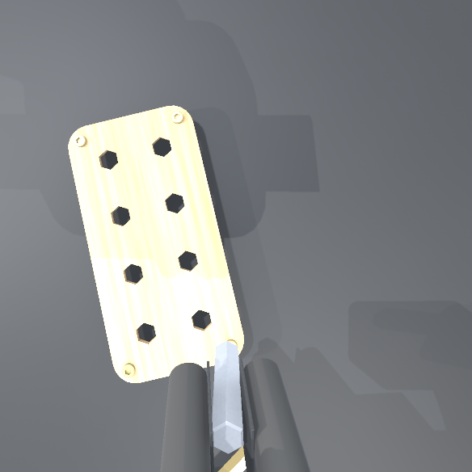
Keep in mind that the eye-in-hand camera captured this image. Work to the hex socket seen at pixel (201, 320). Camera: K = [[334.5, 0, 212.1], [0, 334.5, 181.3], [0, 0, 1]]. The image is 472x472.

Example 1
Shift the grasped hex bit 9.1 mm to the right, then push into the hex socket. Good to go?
No. That move goes the wrong way. Swing the grasped hex bit's rear end 10° nearer to the camera, pivoting on its tip. Twist it 11° anticlockwise, as seen from its rear end. Move the grasped hex bit 9.1 mm to the left. Then slide it straight in.
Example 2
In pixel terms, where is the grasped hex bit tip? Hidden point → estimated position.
[227, 351]
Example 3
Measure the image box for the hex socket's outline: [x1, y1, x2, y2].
[191, 310, 211, 330]
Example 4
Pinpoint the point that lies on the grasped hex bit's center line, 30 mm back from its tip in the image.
[227, 438]
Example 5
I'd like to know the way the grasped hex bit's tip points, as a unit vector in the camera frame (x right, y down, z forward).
[0.04, -0.10, 0.99]
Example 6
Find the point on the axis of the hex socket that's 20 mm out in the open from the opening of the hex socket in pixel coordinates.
[197, 342]
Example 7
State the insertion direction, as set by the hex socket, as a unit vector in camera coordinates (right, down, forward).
[0.03, 0.07, 1.00]
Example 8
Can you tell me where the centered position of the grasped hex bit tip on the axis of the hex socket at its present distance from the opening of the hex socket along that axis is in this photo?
[196, 348]
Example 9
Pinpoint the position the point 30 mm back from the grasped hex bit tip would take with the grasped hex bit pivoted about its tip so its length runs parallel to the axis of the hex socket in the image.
[229, 414]
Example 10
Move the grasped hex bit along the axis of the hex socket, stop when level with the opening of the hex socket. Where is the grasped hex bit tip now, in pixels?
[226, 322]
